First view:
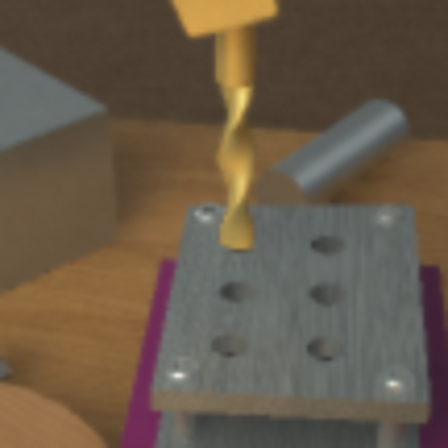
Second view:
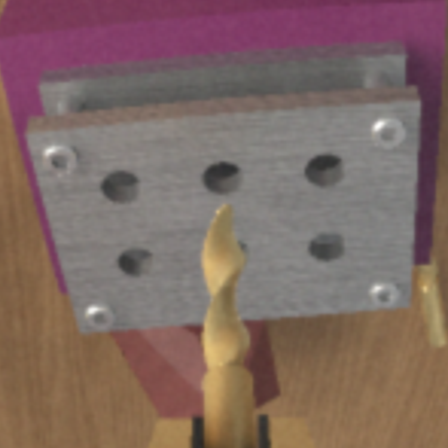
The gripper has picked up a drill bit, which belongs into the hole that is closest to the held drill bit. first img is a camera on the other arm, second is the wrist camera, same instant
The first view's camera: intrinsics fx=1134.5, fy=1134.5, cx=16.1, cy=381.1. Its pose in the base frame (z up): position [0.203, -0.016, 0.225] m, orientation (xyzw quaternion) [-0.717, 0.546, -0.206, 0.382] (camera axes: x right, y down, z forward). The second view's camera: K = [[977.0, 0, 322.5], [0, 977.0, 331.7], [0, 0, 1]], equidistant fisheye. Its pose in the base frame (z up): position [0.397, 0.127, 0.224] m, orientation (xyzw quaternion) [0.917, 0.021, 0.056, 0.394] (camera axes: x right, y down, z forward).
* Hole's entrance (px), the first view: [236, 291]
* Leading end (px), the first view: [236, 244]
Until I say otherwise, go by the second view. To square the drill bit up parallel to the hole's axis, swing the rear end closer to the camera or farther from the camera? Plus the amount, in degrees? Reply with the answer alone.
0 deg
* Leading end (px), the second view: [223, 220]
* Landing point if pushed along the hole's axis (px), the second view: [223, 178]
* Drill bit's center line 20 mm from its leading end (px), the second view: [225, 302]
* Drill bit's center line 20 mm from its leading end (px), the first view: [236, 157]
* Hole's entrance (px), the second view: [223, 178]
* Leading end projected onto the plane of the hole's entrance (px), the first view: [236, 291]
